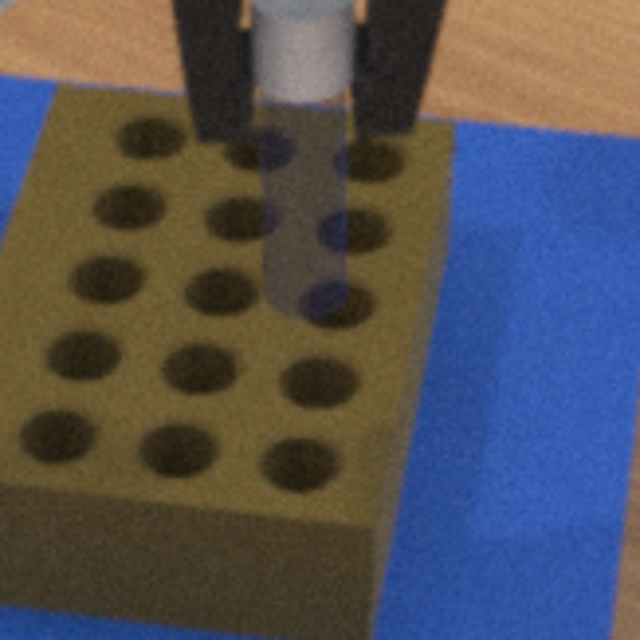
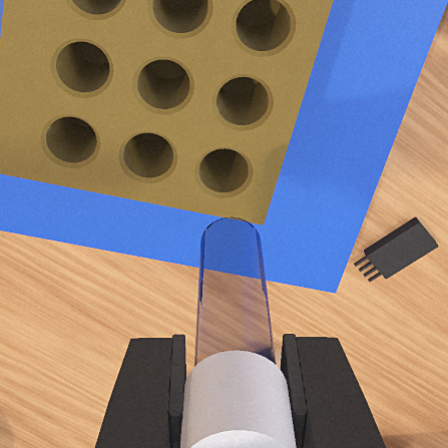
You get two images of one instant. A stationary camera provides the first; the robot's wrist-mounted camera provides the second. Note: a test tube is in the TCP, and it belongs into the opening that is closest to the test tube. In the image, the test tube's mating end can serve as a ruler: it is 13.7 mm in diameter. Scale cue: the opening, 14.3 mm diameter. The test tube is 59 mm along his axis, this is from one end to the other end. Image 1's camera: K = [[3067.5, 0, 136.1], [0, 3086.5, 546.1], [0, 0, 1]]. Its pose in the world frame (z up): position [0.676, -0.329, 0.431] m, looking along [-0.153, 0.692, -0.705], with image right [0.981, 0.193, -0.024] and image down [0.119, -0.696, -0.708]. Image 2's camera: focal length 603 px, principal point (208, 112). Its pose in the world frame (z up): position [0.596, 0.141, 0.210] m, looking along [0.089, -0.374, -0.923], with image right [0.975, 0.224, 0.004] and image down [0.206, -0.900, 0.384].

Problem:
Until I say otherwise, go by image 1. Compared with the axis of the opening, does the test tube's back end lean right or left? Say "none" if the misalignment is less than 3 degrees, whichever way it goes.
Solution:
none
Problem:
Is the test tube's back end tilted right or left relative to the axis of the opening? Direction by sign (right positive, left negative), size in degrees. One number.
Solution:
-1
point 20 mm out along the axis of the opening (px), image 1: (301, 375)
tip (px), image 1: (305, 296)
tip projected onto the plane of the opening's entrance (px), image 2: (225, 167)
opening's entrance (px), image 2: (223, 172)
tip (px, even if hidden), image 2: (230, 241)
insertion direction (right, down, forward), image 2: [0.00, -0.38, 0.92]
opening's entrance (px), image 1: (299, 460)
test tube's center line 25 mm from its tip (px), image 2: (233, 312)
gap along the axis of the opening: 36.1 mm
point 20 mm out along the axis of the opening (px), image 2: (226, 210)
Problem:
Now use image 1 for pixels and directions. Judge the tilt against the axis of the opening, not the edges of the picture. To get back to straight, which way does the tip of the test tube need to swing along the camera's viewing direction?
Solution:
Away from the camera
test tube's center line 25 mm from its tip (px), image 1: (303, 174)
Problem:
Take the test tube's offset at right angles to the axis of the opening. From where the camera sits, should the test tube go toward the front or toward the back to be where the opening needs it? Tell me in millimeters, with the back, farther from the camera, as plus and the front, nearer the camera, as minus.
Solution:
-1.8 mm
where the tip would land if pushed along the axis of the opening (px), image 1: (302, 453)
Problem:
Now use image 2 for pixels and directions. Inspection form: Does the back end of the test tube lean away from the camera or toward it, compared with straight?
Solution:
The back end leans 3° toward the camera.
